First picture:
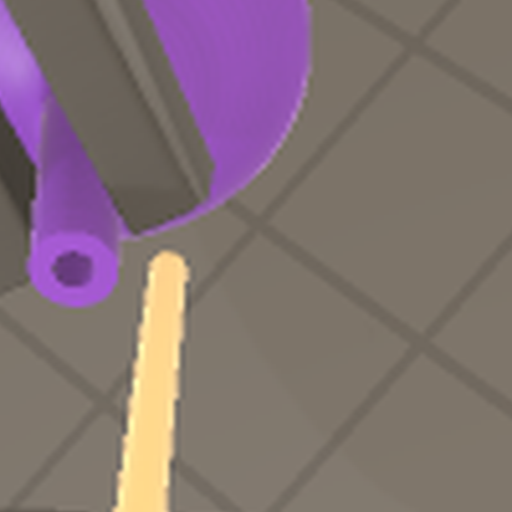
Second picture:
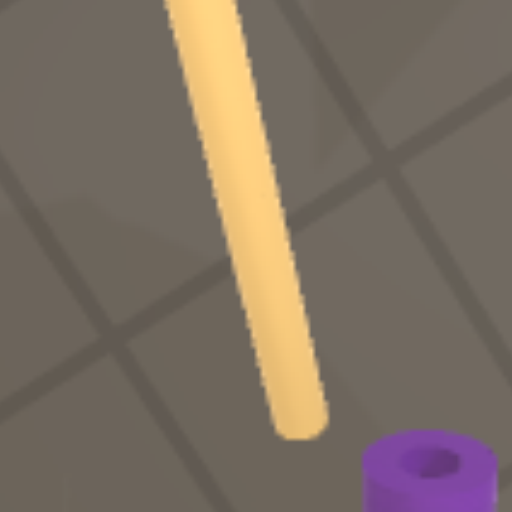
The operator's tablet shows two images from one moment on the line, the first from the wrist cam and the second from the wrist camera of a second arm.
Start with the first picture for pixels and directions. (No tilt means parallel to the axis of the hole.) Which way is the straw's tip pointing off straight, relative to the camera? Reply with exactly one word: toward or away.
away
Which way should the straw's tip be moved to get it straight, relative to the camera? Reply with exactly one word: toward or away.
toward
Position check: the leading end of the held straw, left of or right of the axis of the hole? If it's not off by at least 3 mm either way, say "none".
right
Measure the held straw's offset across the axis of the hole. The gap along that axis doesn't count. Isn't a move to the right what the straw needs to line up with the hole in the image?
No
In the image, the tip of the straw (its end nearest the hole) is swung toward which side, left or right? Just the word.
right
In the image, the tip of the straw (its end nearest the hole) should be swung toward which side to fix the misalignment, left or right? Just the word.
left
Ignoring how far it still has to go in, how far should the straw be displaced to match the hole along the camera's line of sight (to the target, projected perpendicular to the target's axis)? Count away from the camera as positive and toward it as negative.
+1.3 mm
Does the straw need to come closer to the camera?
No.
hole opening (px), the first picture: [73, 269]
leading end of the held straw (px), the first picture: [168, 270]
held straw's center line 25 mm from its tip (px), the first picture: [160, 340]
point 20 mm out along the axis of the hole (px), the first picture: [66, 382]
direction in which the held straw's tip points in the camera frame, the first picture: [-0.01, -0.49, 0.87]
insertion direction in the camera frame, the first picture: [-0.03, -0.75, 0.66]
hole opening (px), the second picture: [429, 461]
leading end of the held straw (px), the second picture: [301, 420]
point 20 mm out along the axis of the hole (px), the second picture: [436, 202]
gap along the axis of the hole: 0.8 mm
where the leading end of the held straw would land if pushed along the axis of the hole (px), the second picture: [301, 430]
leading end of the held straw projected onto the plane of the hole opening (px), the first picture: [168, 265]
